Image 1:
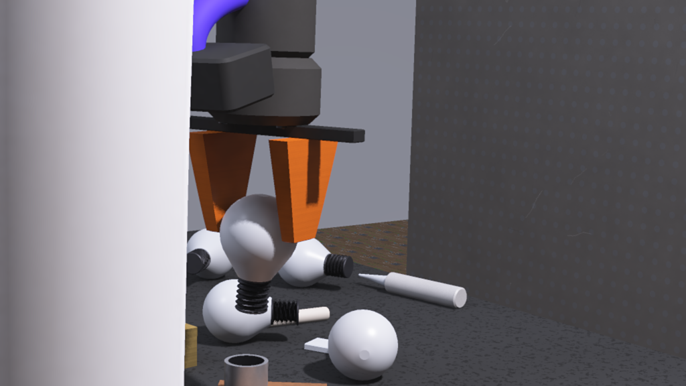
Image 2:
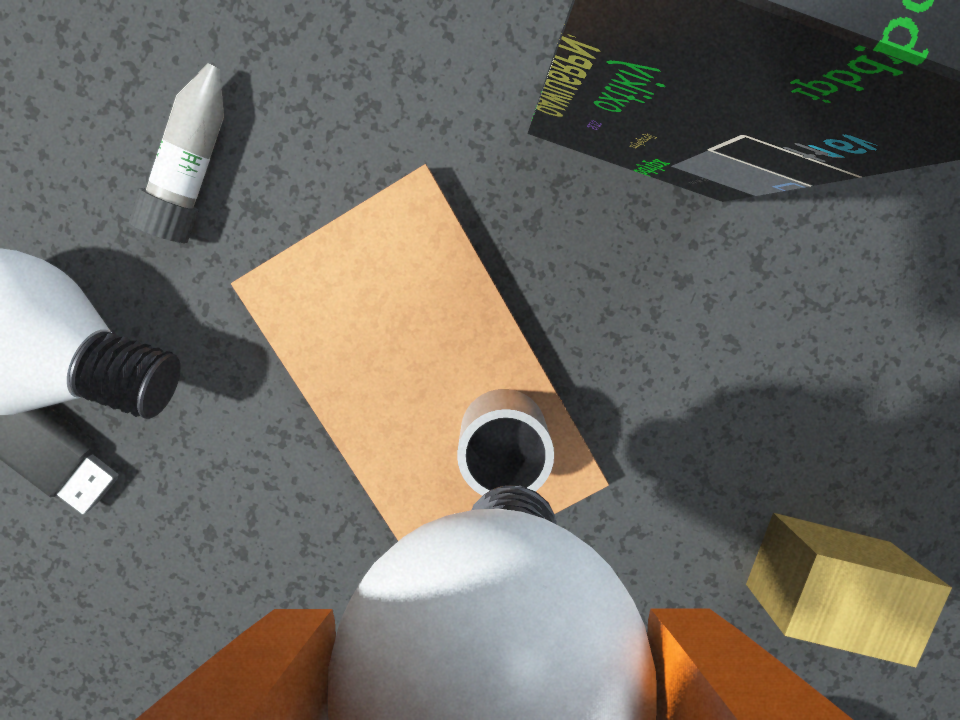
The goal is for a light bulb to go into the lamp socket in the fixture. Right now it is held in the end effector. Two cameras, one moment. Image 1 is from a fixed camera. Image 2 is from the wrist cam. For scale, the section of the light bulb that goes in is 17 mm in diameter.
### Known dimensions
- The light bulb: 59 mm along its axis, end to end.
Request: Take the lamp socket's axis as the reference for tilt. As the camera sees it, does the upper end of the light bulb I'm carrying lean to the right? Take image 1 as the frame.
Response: Yes

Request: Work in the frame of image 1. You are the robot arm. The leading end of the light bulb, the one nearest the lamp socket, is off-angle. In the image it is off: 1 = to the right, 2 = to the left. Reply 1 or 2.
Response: 2

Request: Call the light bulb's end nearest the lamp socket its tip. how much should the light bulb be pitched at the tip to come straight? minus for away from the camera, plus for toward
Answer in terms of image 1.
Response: +4°

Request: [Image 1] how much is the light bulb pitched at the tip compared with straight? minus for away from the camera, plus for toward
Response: -4°

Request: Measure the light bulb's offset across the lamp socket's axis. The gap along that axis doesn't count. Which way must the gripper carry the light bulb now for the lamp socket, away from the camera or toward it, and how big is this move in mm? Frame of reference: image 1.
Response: Toward the camera, 4.0 mm.

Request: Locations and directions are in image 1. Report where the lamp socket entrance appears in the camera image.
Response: (246, 360)

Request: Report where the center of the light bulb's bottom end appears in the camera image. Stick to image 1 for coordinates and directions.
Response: (251, 309)

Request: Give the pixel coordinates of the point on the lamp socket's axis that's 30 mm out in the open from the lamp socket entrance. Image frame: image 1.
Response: (247, 301)

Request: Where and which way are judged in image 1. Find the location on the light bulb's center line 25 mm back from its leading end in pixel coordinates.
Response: (256, 261)

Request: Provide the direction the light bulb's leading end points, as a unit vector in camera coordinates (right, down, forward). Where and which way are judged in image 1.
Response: [-0.12, 0.97, 0.20]

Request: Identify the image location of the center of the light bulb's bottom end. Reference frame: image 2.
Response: (512, 525)

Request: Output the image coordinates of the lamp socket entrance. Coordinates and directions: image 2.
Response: (505, 456)

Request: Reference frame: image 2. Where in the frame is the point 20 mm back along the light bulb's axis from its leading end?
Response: (504, 584)

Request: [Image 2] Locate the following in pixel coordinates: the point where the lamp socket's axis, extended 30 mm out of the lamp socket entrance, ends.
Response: (510, 515)

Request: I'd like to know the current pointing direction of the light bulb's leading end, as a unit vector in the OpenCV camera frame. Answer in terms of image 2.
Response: [0.12, -0.19, 0.98]

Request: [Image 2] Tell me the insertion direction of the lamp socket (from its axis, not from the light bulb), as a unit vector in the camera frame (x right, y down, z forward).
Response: [0.01, -0.19, 0.98]

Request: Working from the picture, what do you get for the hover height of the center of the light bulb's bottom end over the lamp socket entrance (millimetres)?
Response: 25.2

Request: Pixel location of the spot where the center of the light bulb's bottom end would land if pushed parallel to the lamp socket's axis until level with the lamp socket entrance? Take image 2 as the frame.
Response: (508, 474)

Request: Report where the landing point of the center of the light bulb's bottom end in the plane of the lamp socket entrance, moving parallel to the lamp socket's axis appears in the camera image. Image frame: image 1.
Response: (250, 358)

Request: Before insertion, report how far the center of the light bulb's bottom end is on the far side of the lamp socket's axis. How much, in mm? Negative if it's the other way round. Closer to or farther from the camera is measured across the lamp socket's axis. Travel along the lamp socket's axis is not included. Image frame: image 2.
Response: 4.4

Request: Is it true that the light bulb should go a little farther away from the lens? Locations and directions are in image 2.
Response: No
